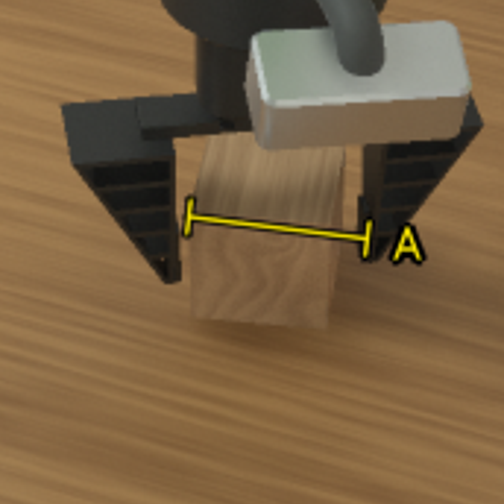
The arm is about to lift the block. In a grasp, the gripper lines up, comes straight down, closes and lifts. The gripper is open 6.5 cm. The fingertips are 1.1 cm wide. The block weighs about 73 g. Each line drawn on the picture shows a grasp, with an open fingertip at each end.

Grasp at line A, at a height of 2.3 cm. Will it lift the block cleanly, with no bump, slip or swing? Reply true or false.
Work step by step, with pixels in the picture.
Open fingertips: [188, 216] and [367, 238]
Way in: clear.
The fingers overlap it by 2.5 cm from their tips.
Width at the pads: 4.9 cm
Once gripped, the pads press on it head-on.
Weight: about 73 g
Center of mass: [268, 225], 0.1 cm horizontally from the middle of where it's gripped
The pads can hold that.
Answer: true
